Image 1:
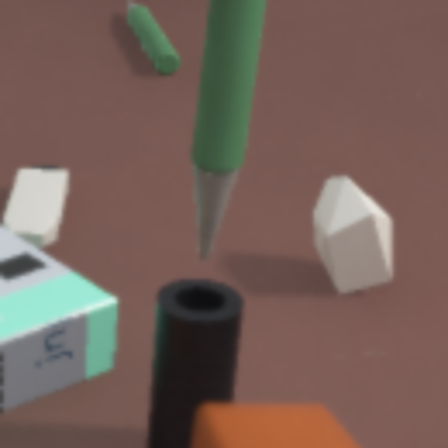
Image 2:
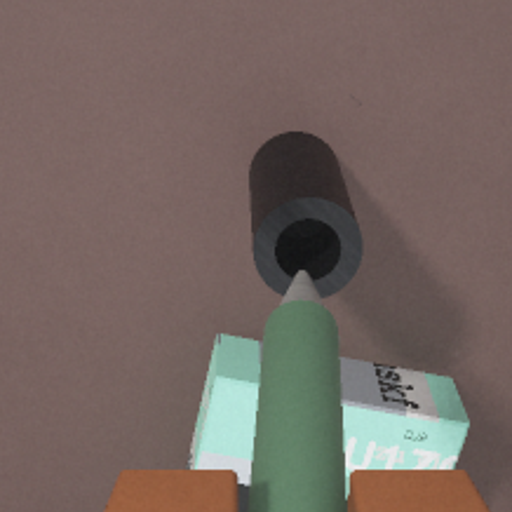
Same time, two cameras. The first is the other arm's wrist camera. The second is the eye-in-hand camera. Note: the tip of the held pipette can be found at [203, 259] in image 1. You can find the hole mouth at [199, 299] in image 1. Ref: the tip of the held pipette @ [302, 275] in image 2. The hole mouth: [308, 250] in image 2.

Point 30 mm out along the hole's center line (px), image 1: [213, 144]
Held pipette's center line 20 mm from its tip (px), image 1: [217, 153]
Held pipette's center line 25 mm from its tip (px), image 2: [300, 358]
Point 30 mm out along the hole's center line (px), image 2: [325, 343]
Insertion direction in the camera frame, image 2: [0.00, -0.45, 0.89]
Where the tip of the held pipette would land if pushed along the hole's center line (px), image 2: [299, 254]
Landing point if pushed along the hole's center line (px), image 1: [200, 295]
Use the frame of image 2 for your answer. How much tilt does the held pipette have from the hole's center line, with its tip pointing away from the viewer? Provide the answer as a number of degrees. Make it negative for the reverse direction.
1
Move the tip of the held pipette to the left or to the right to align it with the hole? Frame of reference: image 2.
Right
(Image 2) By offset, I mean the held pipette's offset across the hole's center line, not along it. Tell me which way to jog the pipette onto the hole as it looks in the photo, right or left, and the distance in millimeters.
Right, 1.3 millimeters
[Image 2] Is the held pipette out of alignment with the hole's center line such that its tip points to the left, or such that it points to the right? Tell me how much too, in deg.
Right, 4°
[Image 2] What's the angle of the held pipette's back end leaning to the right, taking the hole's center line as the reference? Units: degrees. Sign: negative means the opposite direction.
-4
